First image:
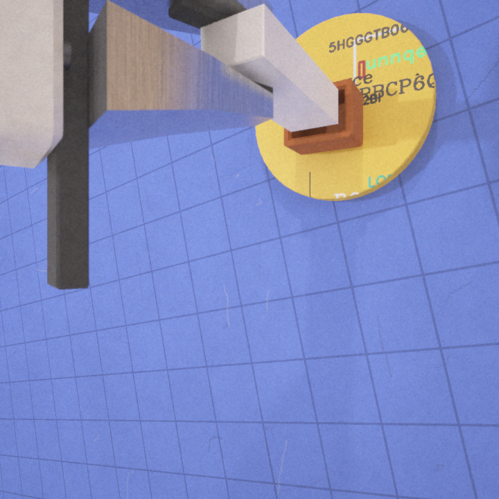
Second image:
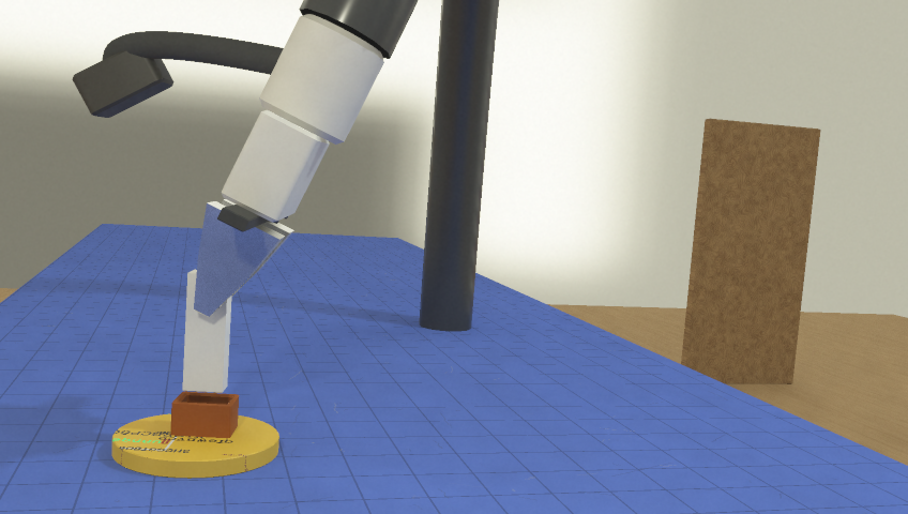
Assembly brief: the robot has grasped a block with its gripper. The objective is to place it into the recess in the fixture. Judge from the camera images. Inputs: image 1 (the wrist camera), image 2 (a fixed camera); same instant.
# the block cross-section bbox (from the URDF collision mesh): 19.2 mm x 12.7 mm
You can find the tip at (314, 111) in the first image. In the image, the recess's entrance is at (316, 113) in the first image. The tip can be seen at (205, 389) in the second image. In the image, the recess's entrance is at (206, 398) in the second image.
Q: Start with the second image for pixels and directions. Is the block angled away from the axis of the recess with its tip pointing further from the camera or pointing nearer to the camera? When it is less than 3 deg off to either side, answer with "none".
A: none
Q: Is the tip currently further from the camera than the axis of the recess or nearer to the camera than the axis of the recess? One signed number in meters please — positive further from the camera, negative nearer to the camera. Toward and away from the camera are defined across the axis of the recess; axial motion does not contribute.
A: +0.0009
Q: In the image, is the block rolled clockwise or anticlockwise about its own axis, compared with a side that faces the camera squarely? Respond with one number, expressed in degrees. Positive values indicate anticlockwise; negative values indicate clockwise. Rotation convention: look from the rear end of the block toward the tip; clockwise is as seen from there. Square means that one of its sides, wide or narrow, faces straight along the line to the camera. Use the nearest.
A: -11
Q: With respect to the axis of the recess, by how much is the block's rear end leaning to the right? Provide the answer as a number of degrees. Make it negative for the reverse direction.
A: 0
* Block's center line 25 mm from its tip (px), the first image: (286, 88)
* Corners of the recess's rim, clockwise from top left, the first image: (290, 99), (343, 87), (343, 129), (290, 138)
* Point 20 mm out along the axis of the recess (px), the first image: (295, 96)
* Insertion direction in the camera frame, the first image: [0.51, 0.00, 0.86]
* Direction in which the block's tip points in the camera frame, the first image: [0.51, 0.00, 0.86]
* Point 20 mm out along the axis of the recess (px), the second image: (208, 358)
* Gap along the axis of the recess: 0.0044 m
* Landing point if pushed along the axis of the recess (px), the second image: (204, 397)
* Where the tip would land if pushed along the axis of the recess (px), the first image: (318, 115)
